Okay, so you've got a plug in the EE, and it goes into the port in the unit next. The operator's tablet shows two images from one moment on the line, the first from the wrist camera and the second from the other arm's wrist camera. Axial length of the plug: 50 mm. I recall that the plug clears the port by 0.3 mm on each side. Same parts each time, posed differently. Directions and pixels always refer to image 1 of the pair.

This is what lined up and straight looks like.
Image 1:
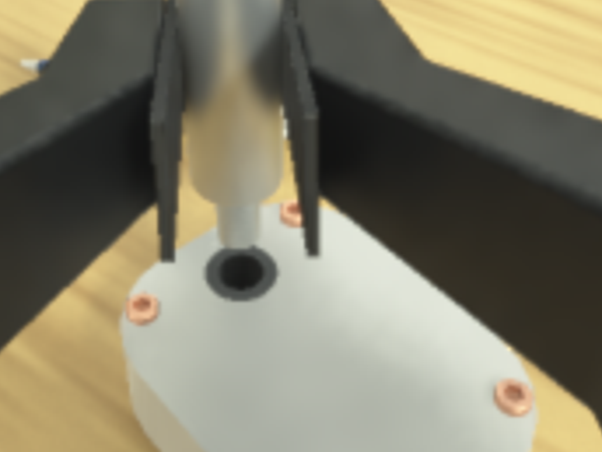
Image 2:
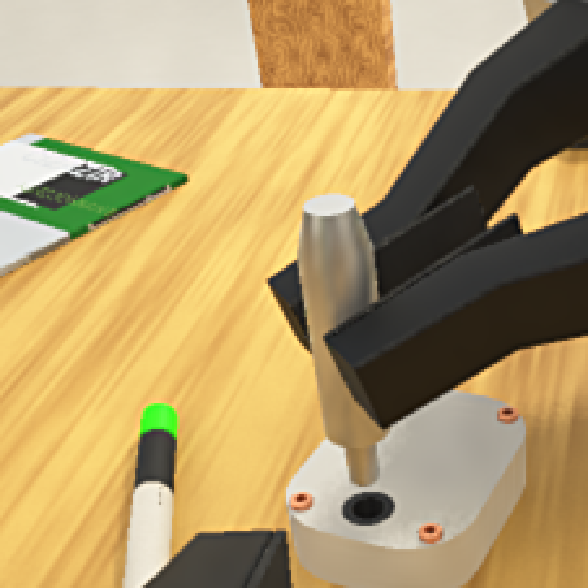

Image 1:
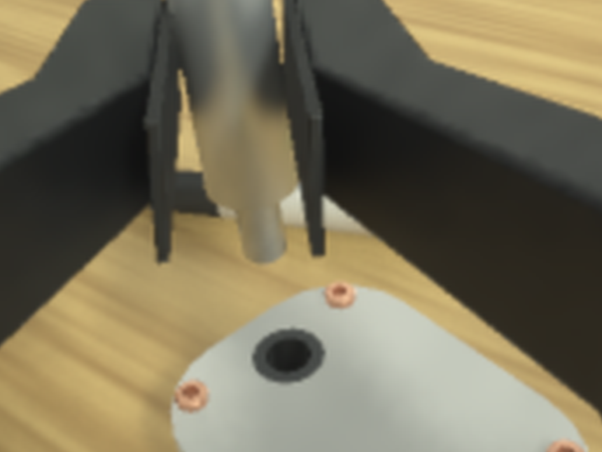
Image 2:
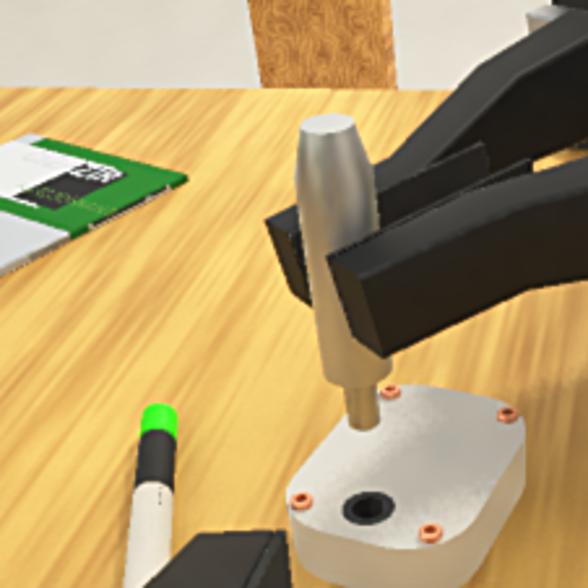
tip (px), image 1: (265, 253)
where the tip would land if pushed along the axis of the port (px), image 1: (284, 361)

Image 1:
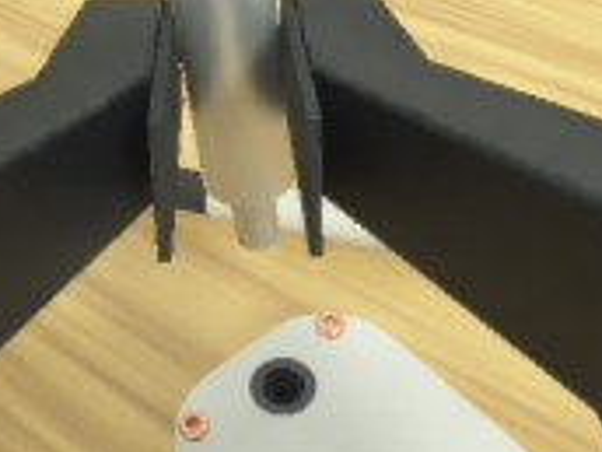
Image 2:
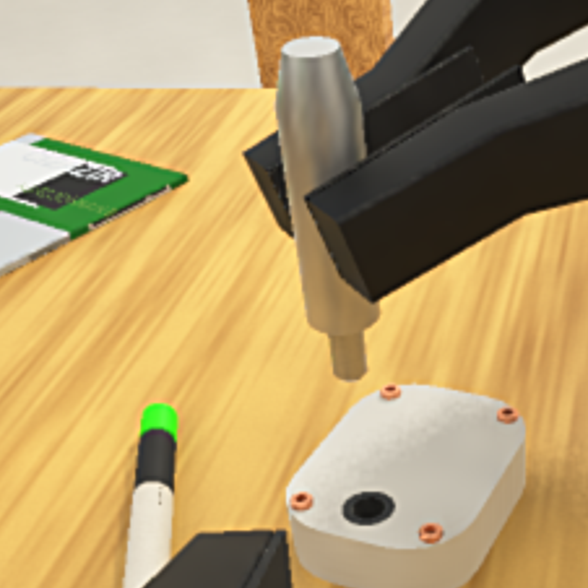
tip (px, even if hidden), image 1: (258, 238)
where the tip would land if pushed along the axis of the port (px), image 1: (271, 382)

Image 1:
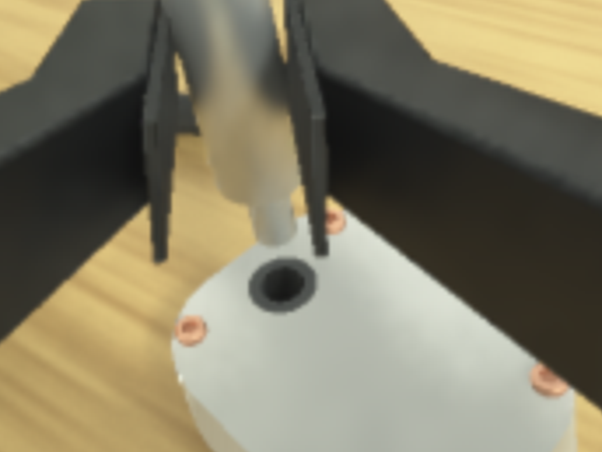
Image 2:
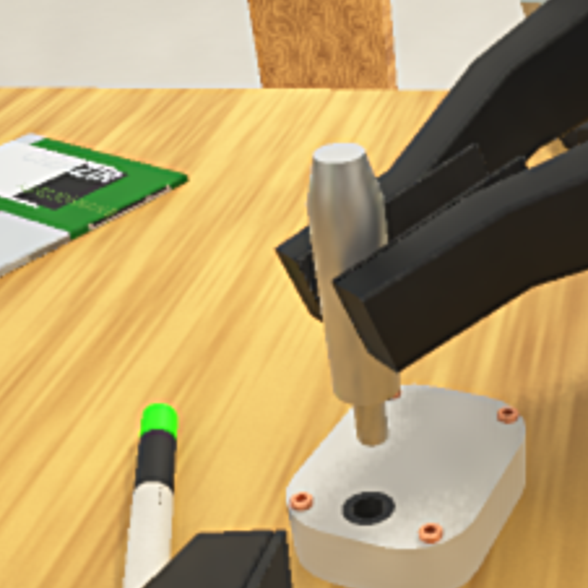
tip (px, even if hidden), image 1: (276, 234)
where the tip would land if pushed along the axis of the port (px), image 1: (294, 301)
